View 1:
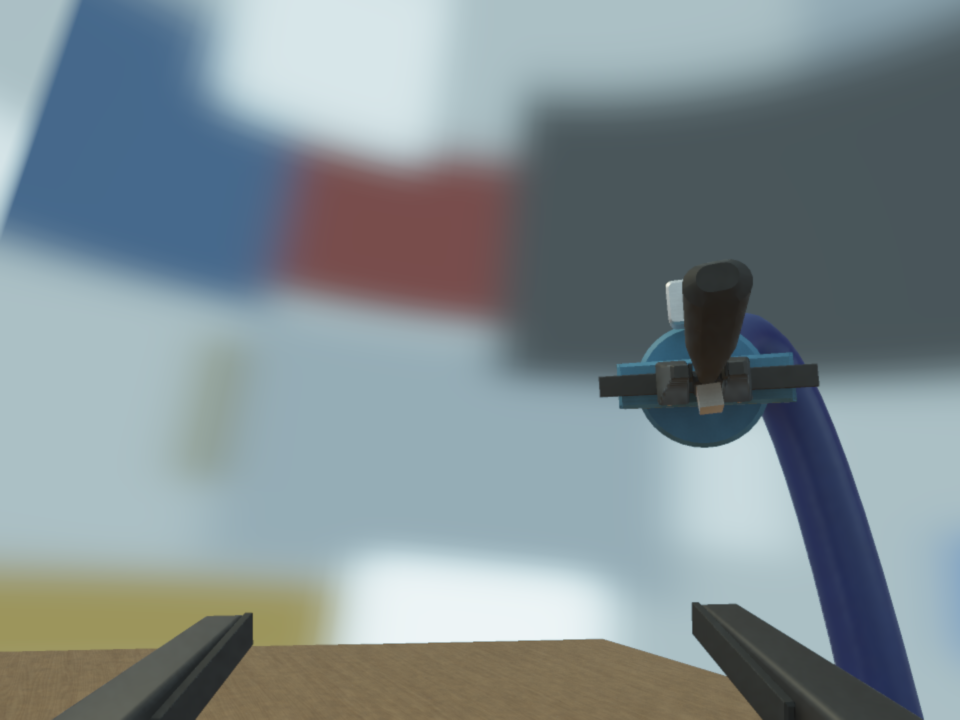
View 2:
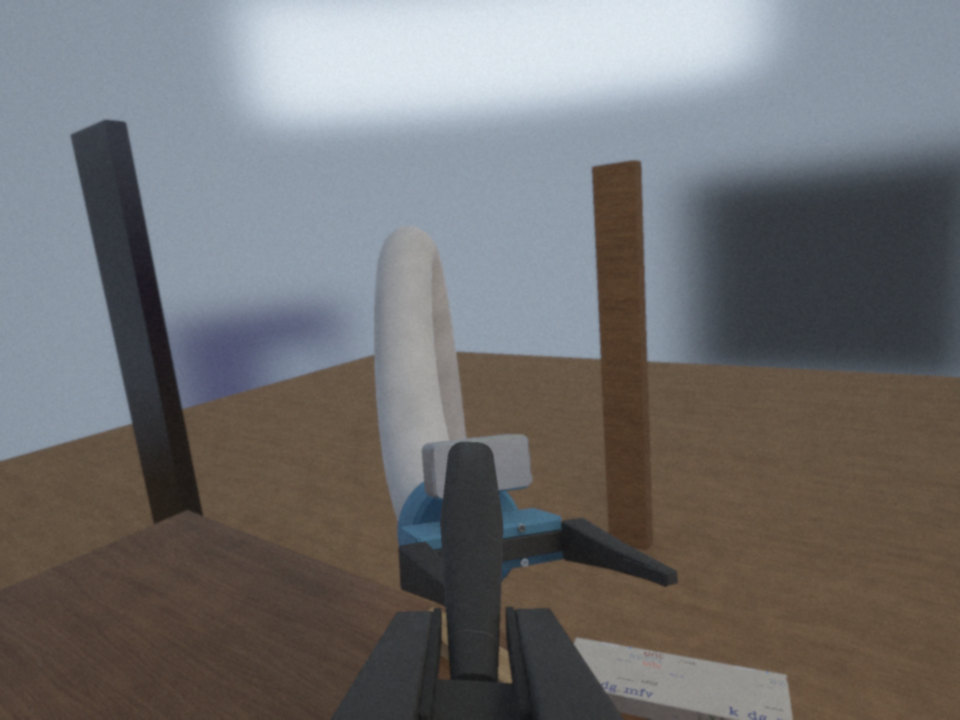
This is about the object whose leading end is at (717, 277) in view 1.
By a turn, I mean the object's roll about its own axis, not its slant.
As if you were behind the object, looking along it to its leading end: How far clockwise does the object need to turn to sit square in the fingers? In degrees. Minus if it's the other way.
-5.0

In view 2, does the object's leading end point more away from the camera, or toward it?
away
